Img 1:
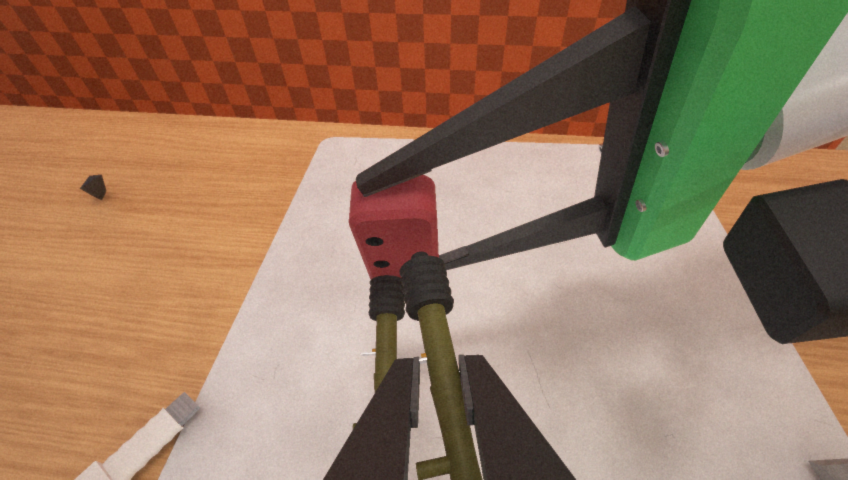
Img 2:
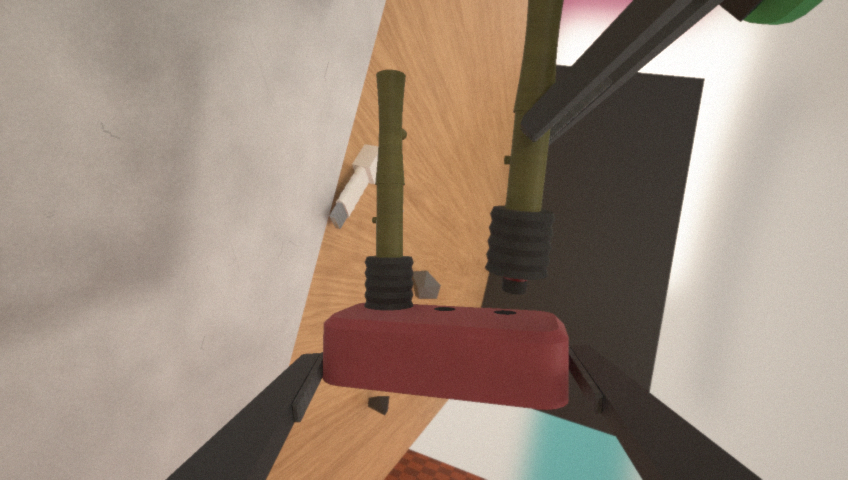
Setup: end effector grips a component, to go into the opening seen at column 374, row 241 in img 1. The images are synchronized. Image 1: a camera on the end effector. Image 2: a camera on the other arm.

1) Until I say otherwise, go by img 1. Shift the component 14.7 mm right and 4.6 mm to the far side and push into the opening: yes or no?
No. That move goes the wrong way. Swing the component's back end 8 degrees left and 7 degrees to the far side, pivoting on its leading end. Shift the component 14.7 mm left and 4.6 mm to the far side. Then slide it straight in.
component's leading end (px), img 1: (419, 256)
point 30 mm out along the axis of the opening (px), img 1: (371, 329)
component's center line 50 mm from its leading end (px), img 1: (455, 426)
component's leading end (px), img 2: (513, 290)
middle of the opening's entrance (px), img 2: (505, 312)
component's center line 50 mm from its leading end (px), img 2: (538, 65)
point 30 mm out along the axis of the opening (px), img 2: (505, 201)
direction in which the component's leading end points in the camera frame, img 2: [-0.07, 0.99, 0.15]
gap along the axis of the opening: 8.1 mm
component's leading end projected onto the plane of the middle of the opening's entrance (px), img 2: (513, 325)
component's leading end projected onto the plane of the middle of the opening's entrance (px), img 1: (418, 234)
